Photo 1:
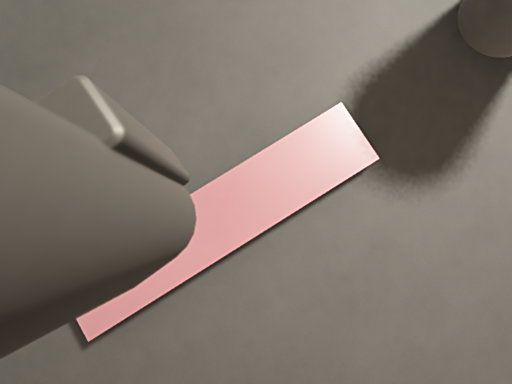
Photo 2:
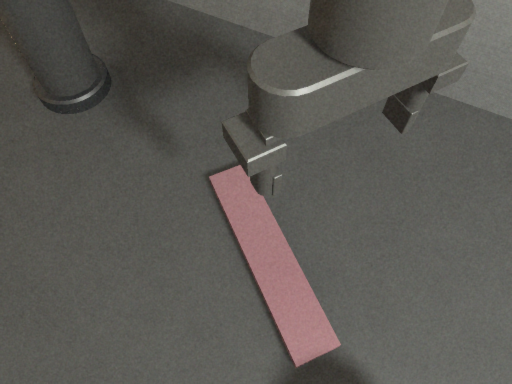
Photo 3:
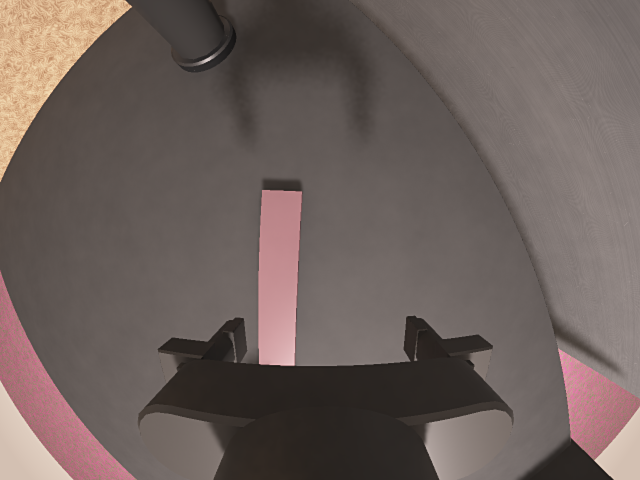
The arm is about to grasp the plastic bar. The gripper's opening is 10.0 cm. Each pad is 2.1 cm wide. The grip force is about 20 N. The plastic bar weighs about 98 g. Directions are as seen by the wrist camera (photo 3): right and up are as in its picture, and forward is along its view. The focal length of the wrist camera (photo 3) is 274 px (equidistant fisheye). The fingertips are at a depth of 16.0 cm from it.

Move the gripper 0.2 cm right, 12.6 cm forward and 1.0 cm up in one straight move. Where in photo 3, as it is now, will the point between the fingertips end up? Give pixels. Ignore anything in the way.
(324, 286)

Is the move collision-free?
Yes.
